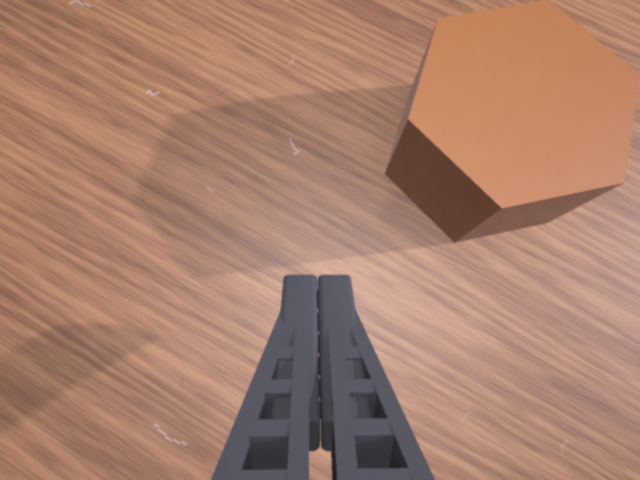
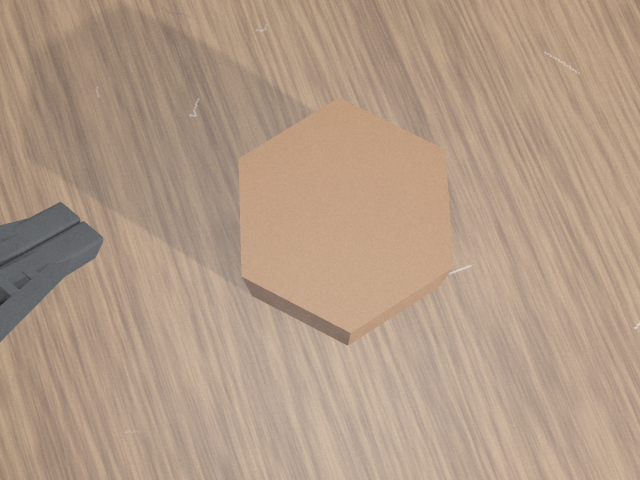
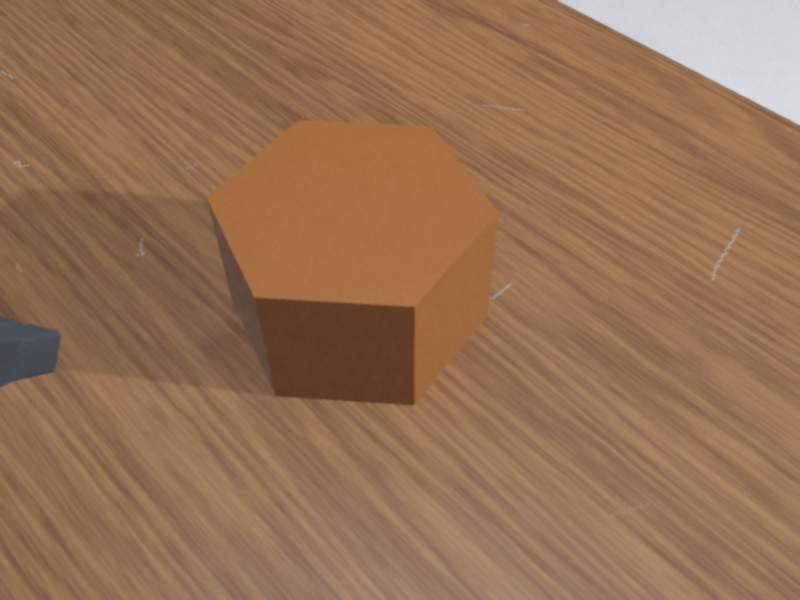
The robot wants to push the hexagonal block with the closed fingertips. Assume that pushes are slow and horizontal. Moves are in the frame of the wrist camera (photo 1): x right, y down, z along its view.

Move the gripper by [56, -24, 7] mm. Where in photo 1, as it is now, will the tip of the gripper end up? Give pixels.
[516, 199]

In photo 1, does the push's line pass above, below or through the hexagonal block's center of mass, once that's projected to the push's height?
Below it

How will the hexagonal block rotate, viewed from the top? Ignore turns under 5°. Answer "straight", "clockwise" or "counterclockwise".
counterclockwise
